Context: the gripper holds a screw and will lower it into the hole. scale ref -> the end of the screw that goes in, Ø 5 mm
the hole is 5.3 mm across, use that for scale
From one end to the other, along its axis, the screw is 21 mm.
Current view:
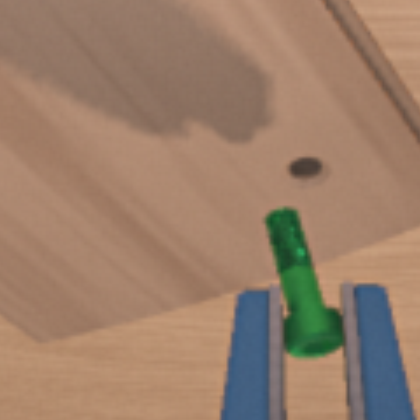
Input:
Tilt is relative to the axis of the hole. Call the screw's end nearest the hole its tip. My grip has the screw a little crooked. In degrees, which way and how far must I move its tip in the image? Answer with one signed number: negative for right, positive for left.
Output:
-8.2°
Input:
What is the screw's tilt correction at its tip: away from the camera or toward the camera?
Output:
The tip needs 5.0° away from the camera.
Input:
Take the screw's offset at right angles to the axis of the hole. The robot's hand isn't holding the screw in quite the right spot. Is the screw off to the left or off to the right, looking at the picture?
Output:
It's off to the left.
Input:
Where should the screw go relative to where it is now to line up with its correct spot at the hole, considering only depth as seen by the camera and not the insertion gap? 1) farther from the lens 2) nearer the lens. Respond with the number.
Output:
1
